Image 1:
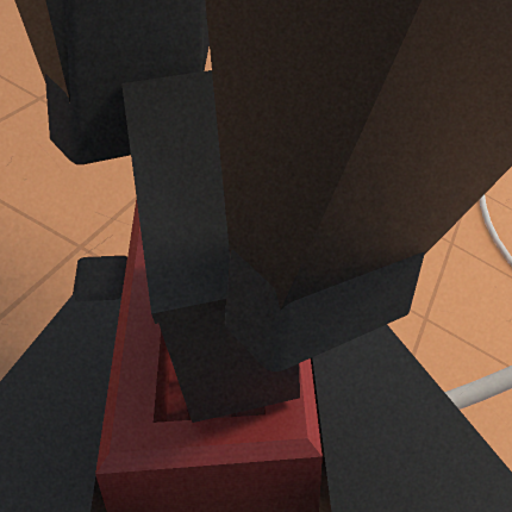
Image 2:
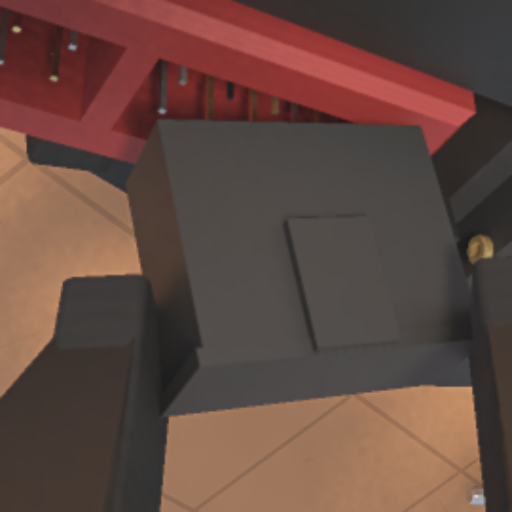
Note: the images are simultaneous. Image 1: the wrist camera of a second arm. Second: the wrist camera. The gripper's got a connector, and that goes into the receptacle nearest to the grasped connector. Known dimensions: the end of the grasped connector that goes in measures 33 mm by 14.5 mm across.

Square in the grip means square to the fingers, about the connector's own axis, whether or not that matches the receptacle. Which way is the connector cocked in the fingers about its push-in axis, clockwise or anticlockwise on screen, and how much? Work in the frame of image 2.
clockwise, 24.8°
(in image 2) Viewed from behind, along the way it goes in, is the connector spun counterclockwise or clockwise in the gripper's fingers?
clockwise
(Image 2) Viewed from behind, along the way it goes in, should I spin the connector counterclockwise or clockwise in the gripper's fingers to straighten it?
counterclockwise
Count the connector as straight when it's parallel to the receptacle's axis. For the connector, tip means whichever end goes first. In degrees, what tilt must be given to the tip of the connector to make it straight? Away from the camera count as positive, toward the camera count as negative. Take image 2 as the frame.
+8.5°
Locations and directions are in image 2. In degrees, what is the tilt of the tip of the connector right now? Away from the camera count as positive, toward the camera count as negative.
-8.5°
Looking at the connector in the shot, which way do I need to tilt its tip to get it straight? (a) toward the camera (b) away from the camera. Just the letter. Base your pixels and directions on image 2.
b
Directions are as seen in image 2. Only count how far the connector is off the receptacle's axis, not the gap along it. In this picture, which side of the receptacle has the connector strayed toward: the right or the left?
It has strayed toward the right.
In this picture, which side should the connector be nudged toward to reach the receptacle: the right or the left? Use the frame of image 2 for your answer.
It should be nudged toward the left.
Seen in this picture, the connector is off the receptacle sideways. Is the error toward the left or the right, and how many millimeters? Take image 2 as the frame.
Toward the right, 1.5 mm
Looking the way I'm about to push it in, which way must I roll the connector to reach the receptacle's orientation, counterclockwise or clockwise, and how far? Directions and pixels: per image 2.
Clockwise, 8.3°.
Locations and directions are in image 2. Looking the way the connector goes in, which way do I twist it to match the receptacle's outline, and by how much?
Clockwise, 8.3°
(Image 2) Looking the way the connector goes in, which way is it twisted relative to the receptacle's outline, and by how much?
Counterclockwise, 8.3°
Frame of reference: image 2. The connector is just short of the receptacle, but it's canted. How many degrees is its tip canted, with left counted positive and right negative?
+10.3°
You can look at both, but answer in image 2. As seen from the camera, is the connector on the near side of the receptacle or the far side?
near
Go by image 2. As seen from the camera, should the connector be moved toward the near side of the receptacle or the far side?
far
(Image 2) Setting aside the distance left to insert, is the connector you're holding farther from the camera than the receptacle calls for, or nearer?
Nearer
